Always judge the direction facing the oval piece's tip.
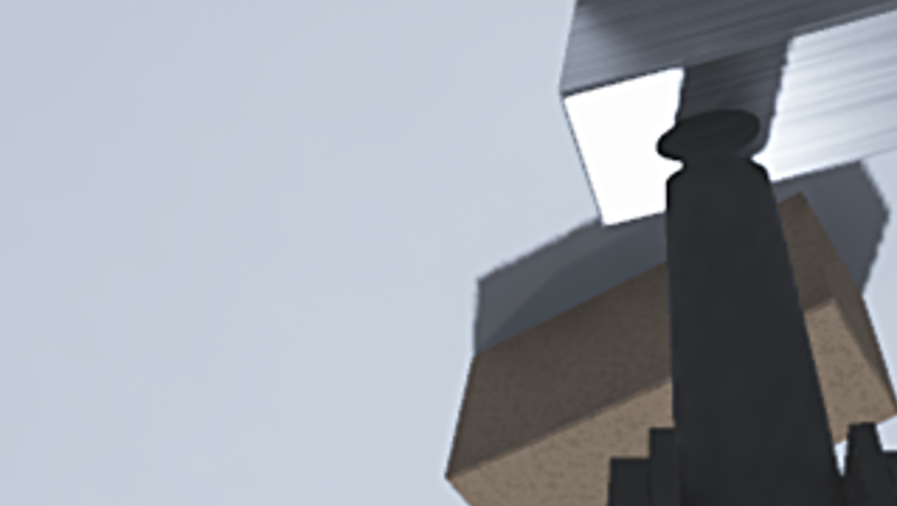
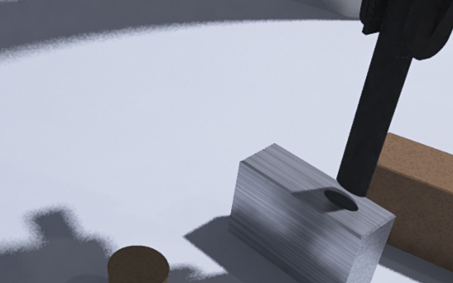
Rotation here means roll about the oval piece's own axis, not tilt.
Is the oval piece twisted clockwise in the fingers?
yes
